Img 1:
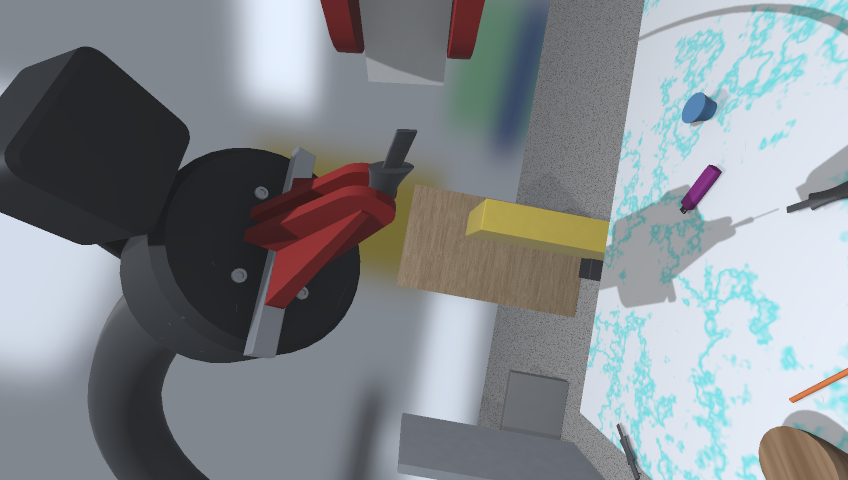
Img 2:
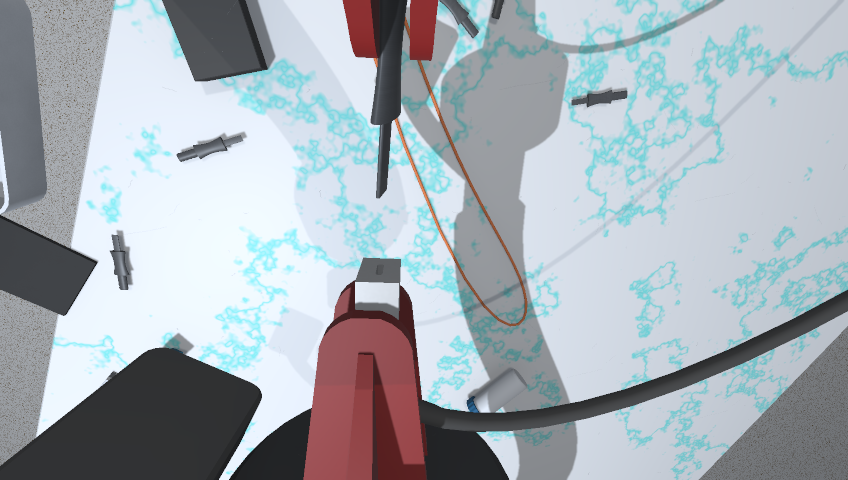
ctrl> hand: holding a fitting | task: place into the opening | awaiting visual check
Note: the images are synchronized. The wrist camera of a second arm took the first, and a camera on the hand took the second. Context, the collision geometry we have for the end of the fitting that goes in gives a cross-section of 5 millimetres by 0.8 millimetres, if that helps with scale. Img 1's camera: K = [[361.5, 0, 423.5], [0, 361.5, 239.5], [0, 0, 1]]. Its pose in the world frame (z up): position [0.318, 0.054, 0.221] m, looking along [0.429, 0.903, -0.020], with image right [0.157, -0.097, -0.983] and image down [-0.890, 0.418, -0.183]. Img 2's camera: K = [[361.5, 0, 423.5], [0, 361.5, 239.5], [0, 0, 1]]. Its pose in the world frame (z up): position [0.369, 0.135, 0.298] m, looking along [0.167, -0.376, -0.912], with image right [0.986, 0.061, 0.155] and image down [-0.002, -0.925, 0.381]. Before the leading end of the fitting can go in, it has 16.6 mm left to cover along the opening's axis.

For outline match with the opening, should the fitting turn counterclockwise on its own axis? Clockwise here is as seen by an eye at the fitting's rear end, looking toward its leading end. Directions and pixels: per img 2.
Yes
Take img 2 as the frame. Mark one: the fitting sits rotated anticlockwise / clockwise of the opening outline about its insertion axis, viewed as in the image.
clockwise
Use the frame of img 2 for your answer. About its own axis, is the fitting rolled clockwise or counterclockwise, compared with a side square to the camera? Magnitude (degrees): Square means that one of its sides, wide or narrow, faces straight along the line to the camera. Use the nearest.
Clockwise, 18°
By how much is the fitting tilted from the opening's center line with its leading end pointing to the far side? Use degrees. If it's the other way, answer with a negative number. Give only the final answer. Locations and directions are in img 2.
16
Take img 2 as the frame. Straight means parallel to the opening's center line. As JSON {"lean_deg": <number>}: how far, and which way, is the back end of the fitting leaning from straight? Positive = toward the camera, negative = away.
{"lean_deg": 16}
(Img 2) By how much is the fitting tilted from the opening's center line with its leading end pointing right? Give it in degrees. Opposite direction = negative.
-3
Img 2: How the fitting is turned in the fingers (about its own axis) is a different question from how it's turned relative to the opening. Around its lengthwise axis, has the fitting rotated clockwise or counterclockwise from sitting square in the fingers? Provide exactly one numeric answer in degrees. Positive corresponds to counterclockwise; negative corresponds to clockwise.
-15
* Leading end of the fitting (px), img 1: (407, 130)
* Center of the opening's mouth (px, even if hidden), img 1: (407, 65)
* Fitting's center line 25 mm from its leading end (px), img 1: (384, 184)
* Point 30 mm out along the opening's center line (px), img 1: (407, 168)
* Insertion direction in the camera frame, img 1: [0.04, -0.43, -0.90]
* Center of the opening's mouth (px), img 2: (379, 269)
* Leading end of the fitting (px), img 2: (381, 193)
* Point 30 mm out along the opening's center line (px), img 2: (381, 123)
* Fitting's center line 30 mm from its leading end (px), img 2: (392, 19)
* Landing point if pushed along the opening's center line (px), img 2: (380, 269)
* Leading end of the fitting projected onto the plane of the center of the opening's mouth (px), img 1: (406, 65)
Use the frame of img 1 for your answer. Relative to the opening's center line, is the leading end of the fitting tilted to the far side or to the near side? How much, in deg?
Near side, 5°
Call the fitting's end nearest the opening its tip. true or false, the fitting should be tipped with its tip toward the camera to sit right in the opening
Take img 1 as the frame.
false
